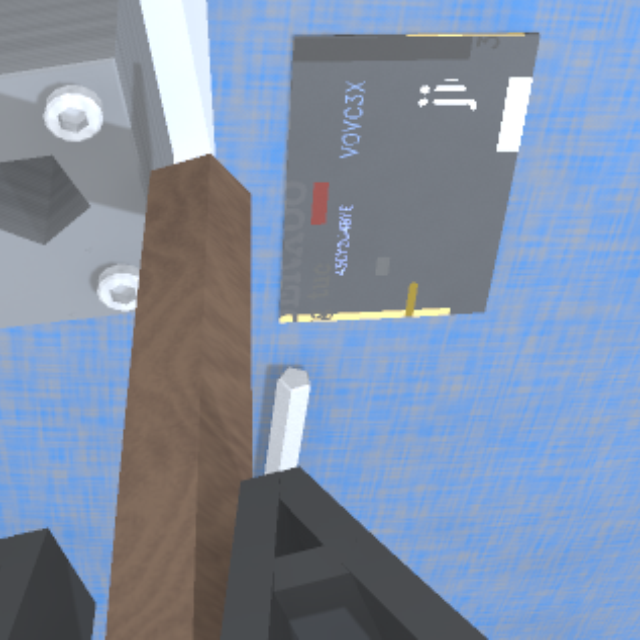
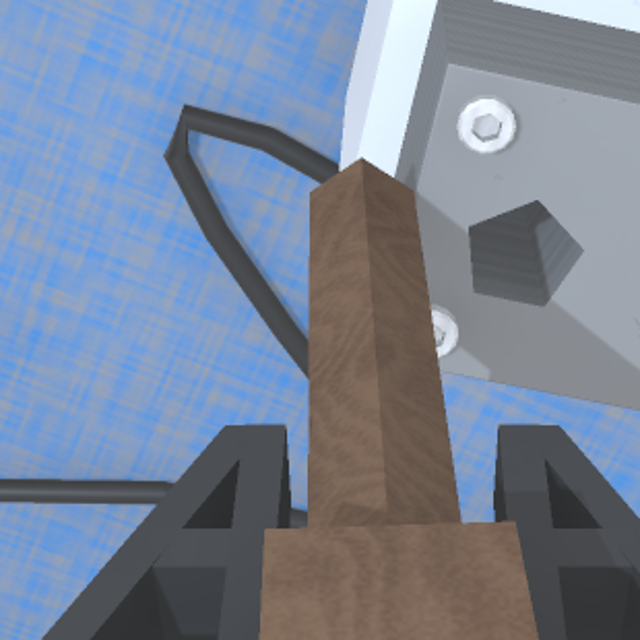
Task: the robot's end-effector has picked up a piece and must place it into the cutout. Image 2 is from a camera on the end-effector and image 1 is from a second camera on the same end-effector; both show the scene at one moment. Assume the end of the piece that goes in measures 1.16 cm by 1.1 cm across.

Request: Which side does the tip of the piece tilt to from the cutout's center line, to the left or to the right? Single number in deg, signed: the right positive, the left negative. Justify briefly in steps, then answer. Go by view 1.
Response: Tip at (196, 194)
50 mm back along its center line: (178, 579)
If it were straight, that would be at (216, 585)
The difference has a component of 39.1 px to the left
At about 12.29 px/mm, that's 39.1 / 12.29 = 3.2 mm
Its back end leans asin(3.2 / 50) = 4° that way, so its tip points to the right
=> 4
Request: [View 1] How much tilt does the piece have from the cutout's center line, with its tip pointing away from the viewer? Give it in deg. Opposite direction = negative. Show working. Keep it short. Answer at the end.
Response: If it were straight, the piece would be seen about 40° from end-on
It's seen about 39° from end-on
Its back end leans 40 - 39 = 1° toward the viewer, so its tip points away from the viewer
=> 1
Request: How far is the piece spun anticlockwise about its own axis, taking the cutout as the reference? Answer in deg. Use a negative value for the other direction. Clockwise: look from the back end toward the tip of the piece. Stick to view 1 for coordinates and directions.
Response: 13
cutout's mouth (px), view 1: (28, 199)
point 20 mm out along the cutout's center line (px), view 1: (12, 328)
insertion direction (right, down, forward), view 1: [-0.09, -0.55, 0.83]
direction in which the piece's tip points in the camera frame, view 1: [-0.03, -0.53, 0.85]
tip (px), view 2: (361, 206)
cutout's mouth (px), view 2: (521, 255)
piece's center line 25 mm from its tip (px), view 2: (369, 321)
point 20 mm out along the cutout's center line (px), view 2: (537, 342)
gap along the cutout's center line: 0.5 mm
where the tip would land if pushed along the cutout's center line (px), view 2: (361, 204)
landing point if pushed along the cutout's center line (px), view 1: (196, 191)
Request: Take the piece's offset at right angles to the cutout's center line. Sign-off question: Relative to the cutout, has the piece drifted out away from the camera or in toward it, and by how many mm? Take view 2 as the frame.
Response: In toward the camera, 7.7 mm
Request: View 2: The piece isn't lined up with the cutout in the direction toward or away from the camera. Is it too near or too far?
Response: Too near
